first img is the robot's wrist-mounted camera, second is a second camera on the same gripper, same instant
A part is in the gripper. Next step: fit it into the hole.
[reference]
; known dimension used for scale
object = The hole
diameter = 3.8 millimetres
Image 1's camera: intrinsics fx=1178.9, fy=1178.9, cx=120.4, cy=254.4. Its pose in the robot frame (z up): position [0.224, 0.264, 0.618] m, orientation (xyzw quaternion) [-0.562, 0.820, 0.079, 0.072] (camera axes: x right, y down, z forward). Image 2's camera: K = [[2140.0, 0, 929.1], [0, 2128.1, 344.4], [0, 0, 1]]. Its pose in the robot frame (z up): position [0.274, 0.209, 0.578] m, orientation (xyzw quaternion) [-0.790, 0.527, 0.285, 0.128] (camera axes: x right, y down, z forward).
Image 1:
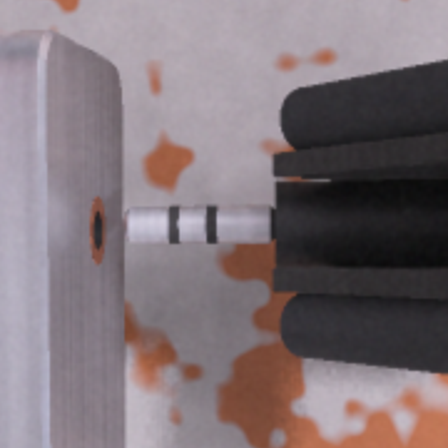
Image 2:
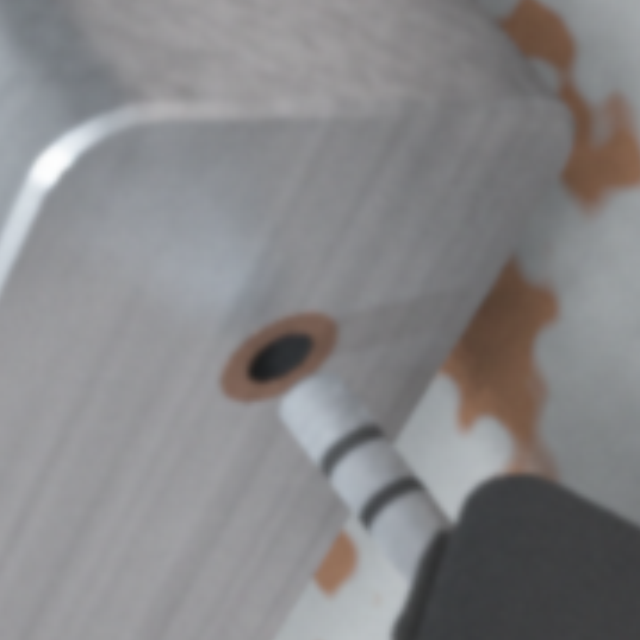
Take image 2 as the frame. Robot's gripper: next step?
Move the part 1 mm away from the camera. Then slide it straight in.
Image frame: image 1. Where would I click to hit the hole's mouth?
(97,230)
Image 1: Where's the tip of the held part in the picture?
(125,225)
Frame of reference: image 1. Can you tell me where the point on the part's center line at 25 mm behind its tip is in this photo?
(398,223)
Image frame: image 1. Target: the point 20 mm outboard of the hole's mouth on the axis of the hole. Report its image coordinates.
(311,229)
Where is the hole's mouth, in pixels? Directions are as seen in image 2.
(279,357)
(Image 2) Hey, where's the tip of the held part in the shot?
(305,389)
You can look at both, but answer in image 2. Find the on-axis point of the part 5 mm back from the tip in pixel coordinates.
(359,460)
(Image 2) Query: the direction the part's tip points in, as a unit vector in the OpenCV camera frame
[-0.63, -0.70, 0.32]
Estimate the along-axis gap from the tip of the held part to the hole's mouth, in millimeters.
3 mm
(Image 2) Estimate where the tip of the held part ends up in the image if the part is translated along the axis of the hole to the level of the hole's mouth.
(277,351)
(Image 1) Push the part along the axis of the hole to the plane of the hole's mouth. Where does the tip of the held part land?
(96,225)
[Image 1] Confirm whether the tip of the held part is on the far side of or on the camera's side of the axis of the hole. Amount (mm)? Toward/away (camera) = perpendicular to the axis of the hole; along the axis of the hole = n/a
0 mm
